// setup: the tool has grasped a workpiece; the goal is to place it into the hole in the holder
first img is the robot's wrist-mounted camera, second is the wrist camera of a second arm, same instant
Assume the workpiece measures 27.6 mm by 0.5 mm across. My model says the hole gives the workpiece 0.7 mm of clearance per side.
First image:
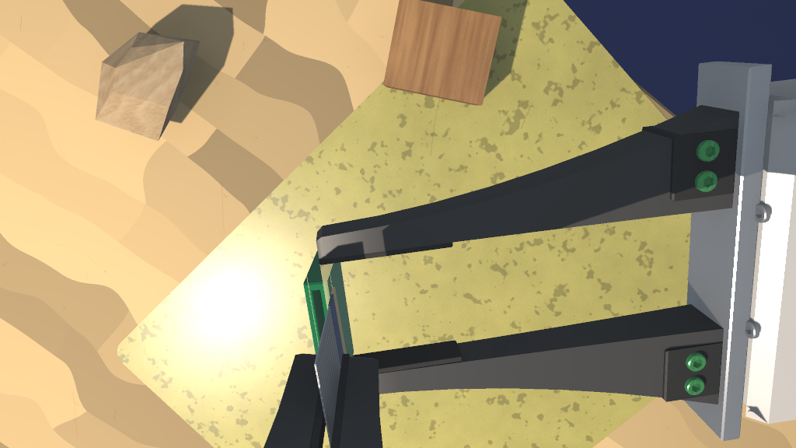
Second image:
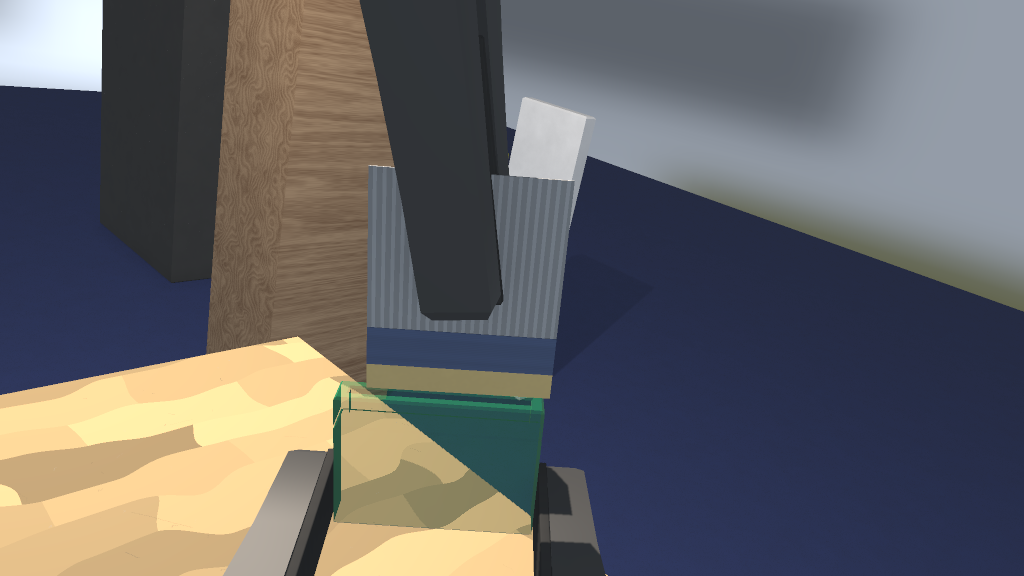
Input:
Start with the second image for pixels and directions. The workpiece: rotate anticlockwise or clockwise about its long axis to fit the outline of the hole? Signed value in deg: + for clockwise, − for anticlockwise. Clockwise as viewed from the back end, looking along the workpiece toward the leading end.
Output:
1
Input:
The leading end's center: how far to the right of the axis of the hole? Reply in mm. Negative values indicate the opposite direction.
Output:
2.7
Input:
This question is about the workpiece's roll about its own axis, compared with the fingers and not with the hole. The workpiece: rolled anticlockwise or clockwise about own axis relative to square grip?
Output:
anticlockwise
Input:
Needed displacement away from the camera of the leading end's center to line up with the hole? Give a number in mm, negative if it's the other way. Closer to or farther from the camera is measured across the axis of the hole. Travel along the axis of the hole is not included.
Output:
5.5
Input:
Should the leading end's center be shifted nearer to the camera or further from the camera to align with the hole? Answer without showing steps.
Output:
further
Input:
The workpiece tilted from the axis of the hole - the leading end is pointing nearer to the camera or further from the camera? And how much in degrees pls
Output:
further, 1 degree
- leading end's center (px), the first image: (342, 338)
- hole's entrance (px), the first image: (325, 343)
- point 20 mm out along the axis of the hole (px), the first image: (312, 389)
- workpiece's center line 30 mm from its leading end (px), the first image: (329, 415)
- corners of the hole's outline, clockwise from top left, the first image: (312, 291), (320, 290), (336, 392), (329, 392)
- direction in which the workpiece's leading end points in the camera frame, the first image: [0.00, -0.31, 0.95]
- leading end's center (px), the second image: (458, 392)
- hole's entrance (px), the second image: (441, 395)
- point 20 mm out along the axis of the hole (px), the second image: (447, 278)
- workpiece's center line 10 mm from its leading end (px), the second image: (462, 332)
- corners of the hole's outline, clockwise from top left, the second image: (351, 386), (531, 399), (531, 404), (348, 392)
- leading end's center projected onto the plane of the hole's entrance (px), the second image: (457, 414)
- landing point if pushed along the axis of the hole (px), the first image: (344, 331)
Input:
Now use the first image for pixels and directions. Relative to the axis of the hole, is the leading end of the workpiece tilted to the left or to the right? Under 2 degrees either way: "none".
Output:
none
